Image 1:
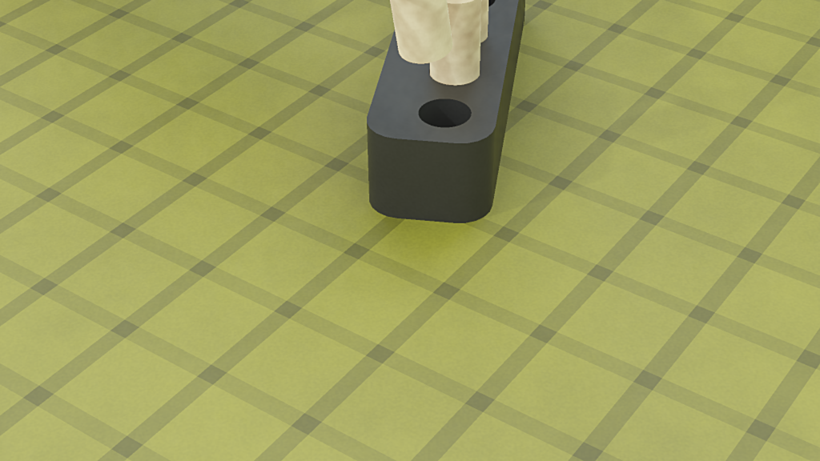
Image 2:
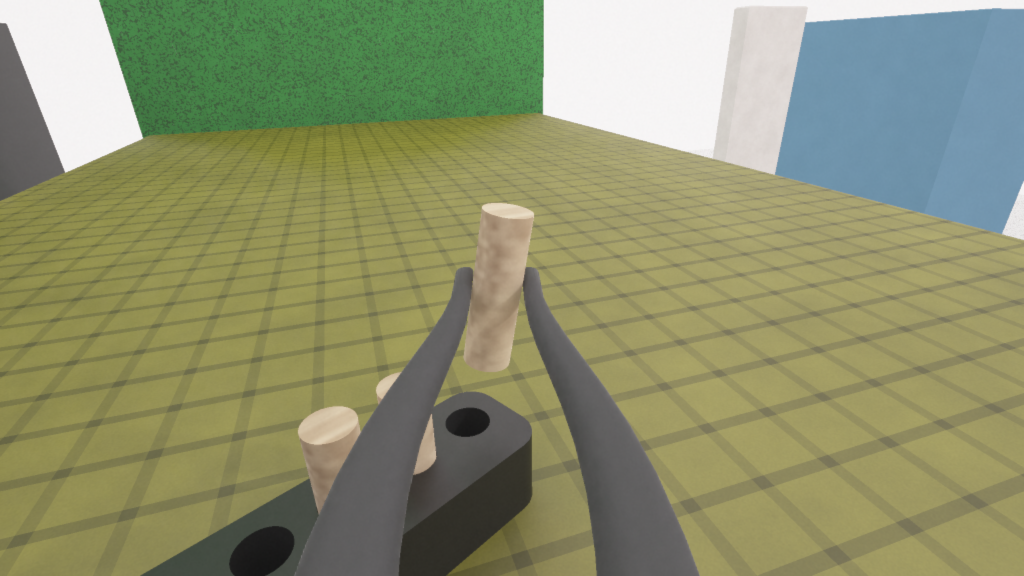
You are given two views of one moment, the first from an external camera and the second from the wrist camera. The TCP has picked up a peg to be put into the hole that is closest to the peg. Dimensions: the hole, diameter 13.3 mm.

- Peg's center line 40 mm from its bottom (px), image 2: (506, 222)
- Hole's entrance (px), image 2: (467, 421)
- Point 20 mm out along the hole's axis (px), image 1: (445, 42)
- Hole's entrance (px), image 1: (444, 112)
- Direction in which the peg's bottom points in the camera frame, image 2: [-0.14, 0.90, 0.41]
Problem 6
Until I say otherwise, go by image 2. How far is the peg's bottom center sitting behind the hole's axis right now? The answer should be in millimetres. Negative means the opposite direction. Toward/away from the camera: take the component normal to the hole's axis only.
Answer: 0.0
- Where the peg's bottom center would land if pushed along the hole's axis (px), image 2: (489, 419)
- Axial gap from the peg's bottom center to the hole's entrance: 21.5 mm
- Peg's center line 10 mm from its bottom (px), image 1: (420, 12)
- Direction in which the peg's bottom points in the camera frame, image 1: [0.13, 0.72, 0.69]
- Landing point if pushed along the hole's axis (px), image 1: (425, 122)
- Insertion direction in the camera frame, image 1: [0.01, 0.79, 0.61]
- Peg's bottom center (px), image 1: (425, 46)
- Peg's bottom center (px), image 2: (486, 358)
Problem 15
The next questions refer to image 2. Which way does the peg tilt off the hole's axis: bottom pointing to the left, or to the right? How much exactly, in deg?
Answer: Left, 9.4 degrees
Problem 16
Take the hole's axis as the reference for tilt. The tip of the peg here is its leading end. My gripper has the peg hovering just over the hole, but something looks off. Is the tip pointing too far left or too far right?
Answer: Too far left.
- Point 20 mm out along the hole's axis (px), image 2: (463, 365)
